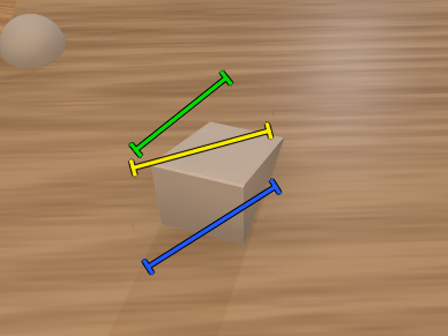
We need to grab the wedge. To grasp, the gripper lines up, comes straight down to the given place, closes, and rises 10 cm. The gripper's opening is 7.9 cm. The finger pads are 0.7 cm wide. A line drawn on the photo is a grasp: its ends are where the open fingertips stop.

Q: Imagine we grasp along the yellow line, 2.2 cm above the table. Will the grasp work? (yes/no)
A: no
